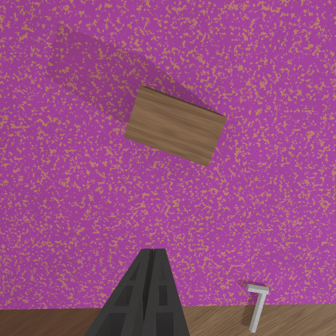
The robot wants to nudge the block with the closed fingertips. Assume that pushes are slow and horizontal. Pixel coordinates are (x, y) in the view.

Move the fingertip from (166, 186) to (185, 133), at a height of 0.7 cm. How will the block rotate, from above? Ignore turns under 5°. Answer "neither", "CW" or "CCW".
CCW
